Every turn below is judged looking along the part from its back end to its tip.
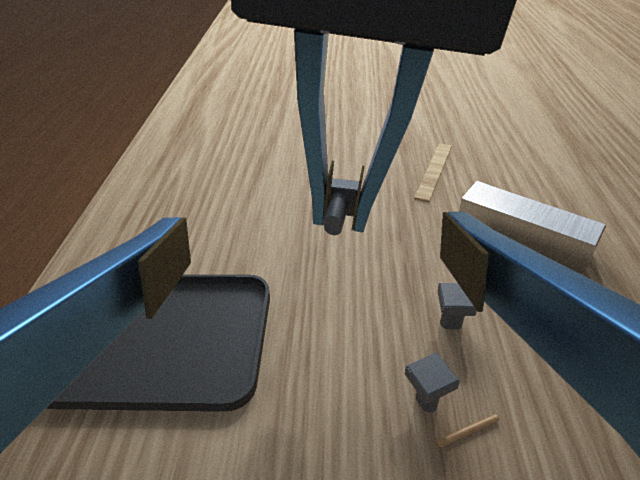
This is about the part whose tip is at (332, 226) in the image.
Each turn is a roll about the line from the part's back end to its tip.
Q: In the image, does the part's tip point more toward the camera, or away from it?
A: toward
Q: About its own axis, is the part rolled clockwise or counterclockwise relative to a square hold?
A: clockwise
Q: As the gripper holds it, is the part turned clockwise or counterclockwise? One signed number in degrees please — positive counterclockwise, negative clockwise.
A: -7
